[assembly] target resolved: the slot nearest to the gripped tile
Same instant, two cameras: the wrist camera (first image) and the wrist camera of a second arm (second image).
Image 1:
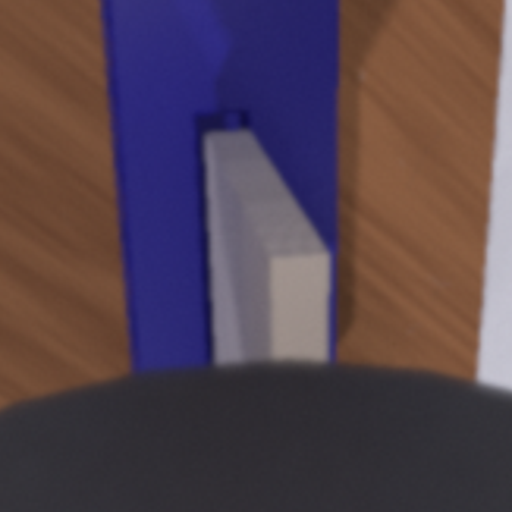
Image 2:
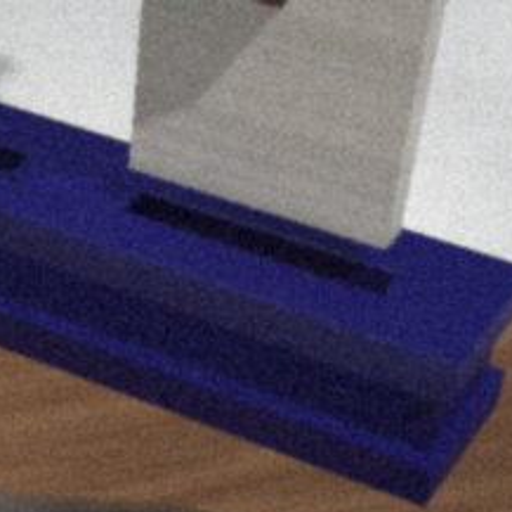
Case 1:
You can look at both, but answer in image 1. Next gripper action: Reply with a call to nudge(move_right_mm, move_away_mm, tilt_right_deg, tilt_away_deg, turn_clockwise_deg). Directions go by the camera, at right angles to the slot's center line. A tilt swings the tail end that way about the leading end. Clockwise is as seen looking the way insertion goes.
nudge(0.3, 0.1, 0, 0, 0)
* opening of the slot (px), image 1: x=227, y=265
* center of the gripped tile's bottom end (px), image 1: x=232, y=283
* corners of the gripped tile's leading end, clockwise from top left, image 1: x=205, y=132, x=248, y=129, x=256, y=414, x=218, y=418
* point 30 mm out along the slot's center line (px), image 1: x=264, y=353
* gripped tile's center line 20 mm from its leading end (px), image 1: x=257, y=343
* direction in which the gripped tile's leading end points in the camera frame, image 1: [-0.19, -0.47, 0.86]
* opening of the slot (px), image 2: x=256, y=239
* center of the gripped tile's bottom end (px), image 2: x=261, y=199
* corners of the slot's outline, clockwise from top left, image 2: x=122, y=208, x=143, y=190, x=398, y=272, x=379, y=293
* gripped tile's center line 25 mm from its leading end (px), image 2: x=283, y=36
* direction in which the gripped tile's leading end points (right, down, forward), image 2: [-0.01, 0.73, 0.68]
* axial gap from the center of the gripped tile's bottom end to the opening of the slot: 6.8 mm
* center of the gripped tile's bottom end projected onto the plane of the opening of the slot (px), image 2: x=255, y=240
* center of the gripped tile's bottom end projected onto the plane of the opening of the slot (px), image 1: x=225, y=265
